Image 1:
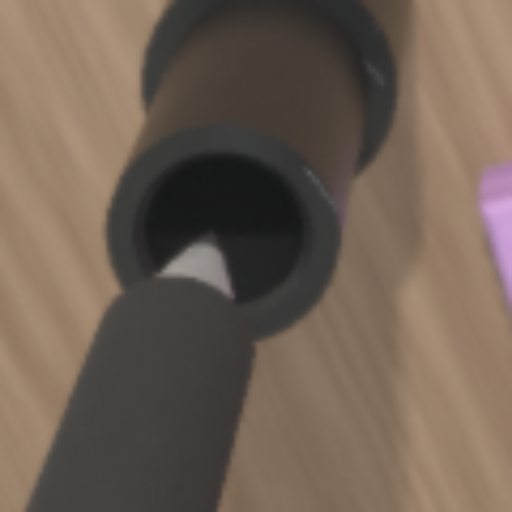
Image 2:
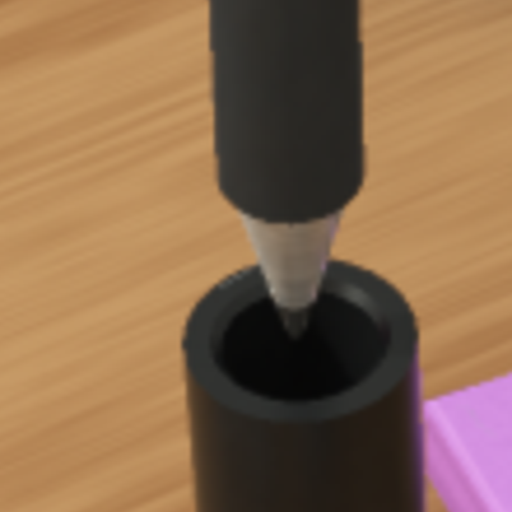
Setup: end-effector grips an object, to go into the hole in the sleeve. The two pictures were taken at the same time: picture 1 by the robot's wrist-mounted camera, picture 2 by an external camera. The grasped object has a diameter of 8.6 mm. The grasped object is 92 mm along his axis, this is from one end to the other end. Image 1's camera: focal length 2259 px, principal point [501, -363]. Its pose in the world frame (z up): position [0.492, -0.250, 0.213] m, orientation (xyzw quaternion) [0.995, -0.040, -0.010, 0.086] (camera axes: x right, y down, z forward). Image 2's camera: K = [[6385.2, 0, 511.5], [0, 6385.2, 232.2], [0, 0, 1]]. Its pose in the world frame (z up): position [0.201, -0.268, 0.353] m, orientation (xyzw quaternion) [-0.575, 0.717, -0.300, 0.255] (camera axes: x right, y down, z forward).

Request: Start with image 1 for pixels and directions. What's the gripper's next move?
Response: Shift the object 0.6 mm right. Then slide it straight in.
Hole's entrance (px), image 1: [222, 236]
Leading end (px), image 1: [210, 239]
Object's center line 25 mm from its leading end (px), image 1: [134, 475]
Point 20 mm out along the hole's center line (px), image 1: [169, 407]
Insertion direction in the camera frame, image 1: [0.01, -0.17, 0.98]
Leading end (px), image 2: [295, 332]
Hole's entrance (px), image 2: [300, 338]
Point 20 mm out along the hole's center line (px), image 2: [285, 88]
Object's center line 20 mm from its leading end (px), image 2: [287, 82]
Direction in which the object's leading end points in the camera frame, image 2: [0.00, 0.72, 0.69]
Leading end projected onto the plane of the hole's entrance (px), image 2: [296, 345]
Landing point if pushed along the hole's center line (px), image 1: [212, 231]

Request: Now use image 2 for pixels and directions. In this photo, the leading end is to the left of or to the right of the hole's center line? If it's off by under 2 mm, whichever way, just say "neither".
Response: neither

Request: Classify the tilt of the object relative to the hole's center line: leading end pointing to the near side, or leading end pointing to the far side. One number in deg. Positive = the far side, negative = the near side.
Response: 0
